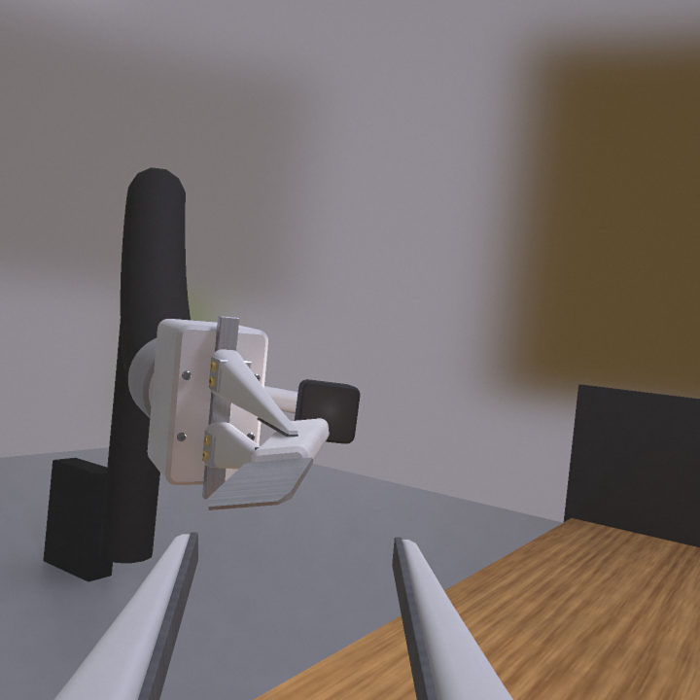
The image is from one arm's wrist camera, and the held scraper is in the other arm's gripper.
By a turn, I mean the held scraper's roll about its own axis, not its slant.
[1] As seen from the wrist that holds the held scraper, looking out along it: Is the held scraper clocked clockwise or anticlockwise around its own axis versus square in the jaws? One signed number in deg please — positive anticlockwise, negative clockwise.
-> -11.6
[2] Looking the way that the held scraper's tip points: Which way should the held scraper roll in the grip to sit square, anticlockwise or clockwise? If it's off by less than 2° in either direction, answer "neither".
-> Anticlockwise
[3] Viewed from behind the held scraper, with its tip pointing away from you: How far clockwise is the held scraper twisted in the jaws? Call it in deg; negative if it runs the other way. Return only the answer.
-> 11.6
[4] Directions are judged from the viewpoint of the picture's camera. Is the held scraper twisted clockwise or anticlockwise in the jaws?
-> Anticlockwise
